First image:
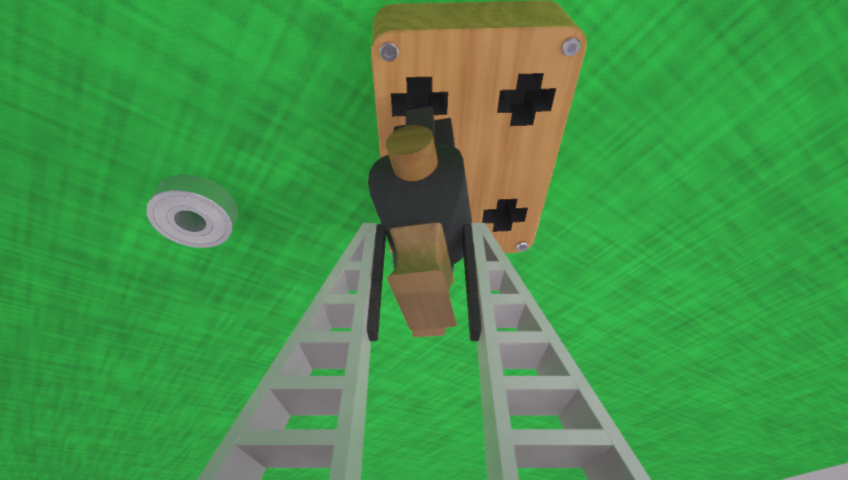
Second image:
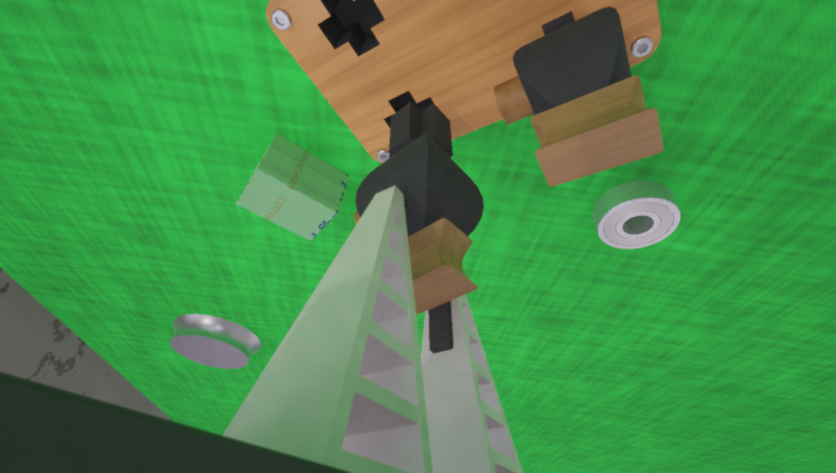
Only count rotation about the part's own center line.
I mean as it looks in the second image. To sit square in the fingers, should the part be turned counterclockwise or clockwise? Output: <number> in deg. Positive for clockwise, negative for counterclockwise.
+11

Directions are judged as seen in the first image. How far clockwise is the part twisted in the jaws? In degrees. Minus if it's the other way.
-11

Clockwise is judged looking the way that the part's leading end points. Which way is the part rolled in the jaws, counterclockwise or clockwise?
counterclockwise

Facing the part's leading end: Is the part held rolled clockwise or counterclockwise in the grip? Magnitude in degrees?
clockwise, 11 degrees
